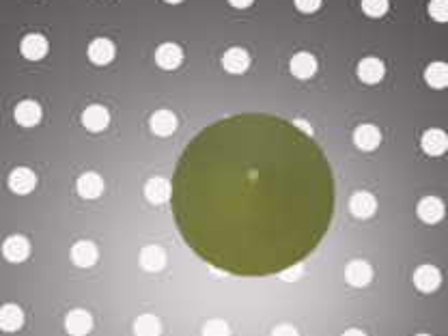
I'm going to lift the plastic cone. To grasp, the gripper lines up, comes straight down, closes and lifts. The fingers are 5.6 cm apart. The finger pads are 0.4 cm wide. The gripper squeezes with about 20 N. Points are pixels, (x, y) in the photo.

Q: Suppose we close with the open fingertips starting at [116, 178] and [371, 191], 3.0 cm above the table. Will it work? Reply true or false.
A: true
